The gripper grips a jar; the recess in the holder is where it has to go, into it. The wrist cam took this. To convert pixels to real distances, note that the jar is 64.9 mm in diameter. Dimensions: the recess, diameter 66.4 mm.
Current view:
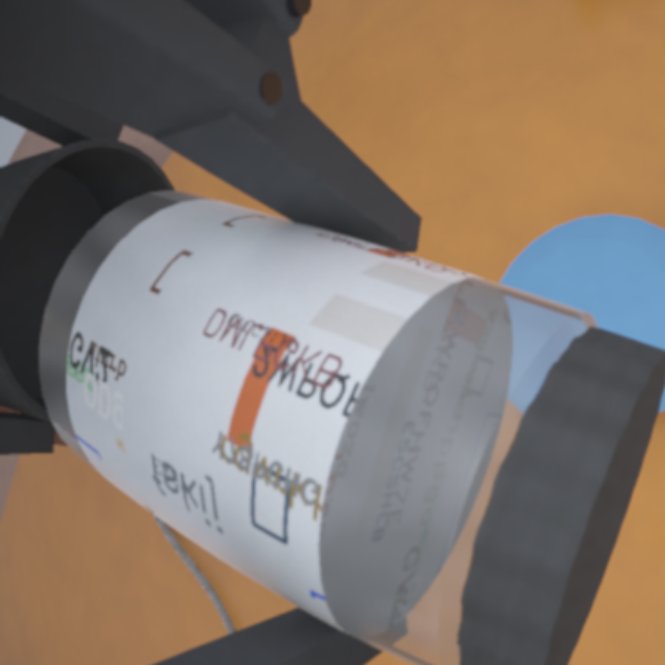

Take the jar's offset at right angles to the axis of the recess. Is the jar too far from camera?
Yes
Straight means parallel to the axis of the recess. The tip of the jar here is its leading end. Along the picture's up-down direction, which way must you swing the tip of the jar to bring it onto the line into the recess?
Downward
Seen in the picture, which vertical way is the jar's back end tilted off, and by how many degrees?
Down, 12°
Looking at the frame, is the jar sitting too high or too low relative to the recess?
Too low
